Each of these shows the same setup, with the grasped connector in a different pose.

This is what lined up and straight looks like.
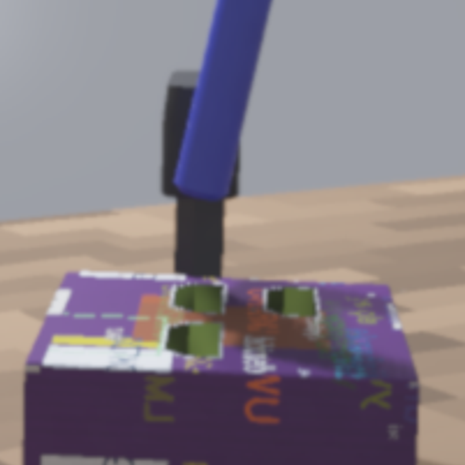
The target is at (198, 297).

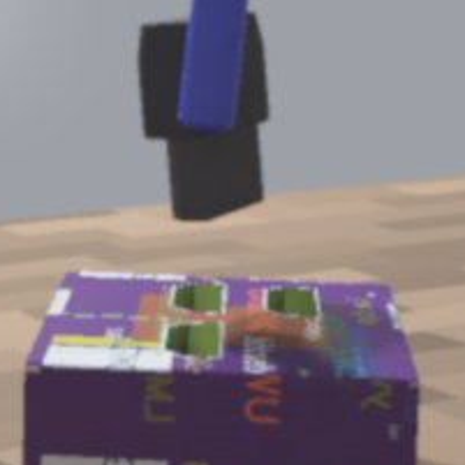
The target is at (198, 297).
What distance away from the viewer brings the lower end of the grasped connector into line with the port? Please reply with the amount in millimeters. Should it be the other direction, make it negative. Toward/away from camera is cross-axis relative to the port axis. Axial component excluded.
11.6

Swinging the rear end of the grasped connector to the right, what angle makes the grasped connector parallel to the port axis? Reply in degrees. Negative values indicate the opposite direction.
6.3
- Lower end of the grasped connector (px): (215, 211)

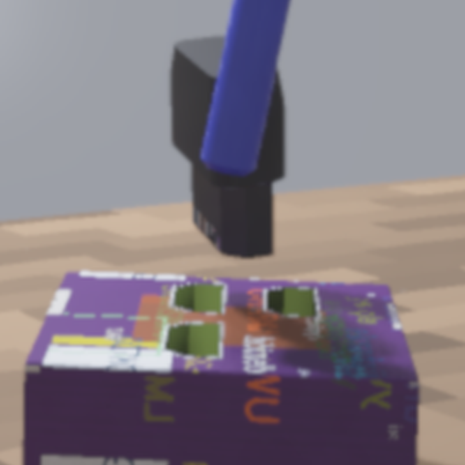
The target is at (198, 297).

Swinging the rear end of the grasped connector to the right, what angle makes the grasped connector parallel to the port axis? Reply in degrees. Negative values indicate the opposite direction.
2.9
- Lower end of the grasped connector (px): (229, 236)

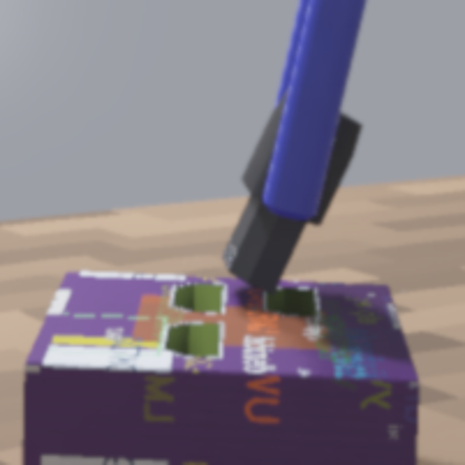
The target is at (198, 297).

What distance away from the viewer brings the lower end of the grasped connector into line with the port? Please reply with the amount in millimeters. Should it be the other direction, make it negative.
-2.5

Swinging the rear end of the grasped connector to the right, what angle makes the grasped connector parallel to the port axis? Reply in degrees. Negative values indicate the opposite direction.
-23.2
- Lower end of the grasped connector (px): (245, 274)

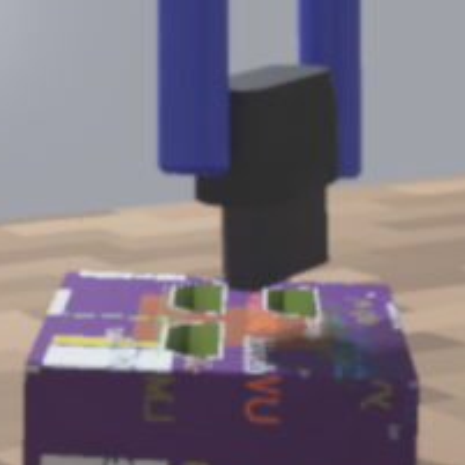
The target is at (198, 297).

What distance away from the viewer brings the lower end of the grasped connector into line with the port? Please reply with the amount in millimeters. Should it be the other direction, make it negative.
22.6

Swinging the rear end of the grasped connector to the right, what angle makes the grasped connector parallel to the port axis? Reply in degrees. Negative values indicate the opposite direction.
3.5
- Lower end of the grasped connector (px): (271, 274)

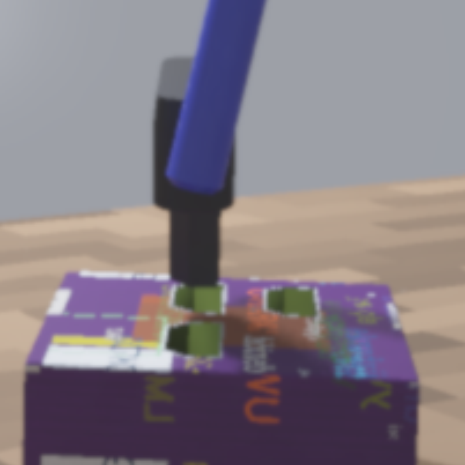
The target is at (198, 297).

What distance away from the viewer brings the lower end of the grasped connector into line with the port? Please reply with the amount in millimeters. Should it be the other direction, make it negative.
10.8

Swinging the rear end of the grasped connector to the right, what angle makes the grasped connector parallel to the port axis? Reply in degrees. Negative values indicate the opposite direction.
1.6
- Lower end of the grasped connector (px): (195, 262)

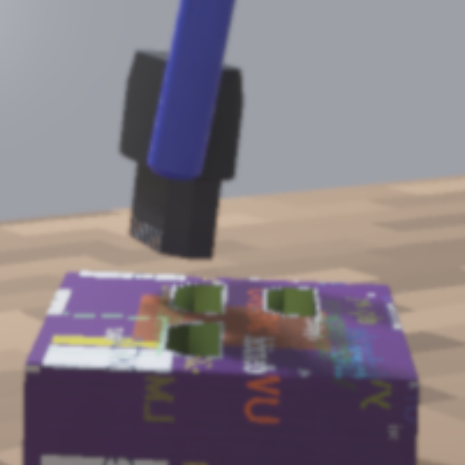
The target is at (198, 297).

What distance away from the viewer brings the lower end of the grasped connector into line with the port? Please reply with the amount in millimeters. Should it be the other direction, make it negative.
2.1

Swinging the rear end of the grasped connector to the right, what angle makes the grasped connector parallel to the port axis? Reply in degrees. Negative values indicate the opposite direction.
-5.0
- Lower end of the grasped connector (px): (165, 246)

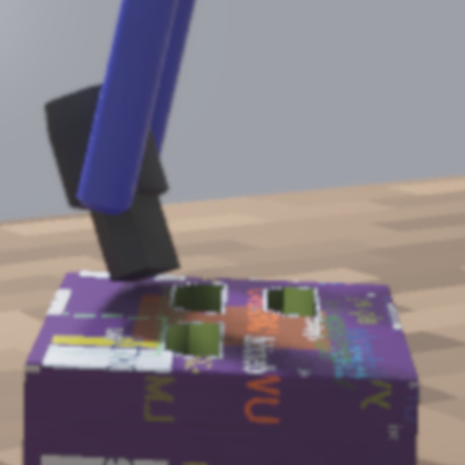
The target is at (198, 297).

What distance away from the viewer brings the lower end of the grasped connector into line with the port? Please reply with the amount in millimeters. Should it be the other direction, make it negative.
-0.9

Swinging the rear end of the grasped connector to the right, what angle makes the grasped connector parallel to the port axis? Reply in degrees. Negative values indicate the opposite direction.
18.8
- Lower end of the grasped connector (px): (144, 275)
